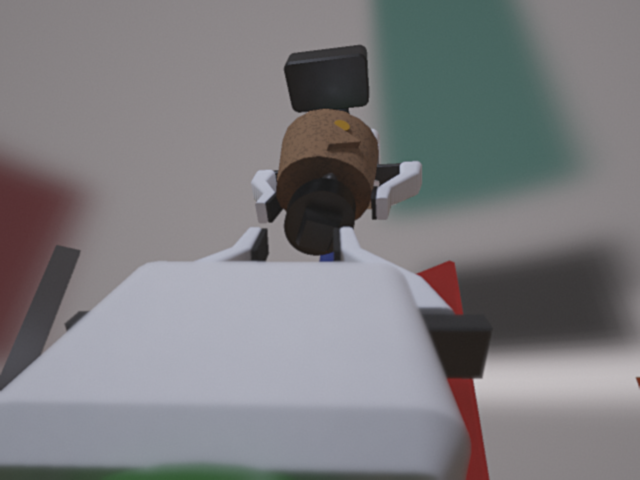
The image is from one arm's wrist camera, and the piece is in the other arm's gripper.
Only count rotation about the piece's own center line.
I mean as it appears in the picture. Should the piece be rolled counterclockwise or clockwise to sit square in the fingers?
counterclockwise

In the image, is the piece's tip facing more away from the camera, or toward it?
toward

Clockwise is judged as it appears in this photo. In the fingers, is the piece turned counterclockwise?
no
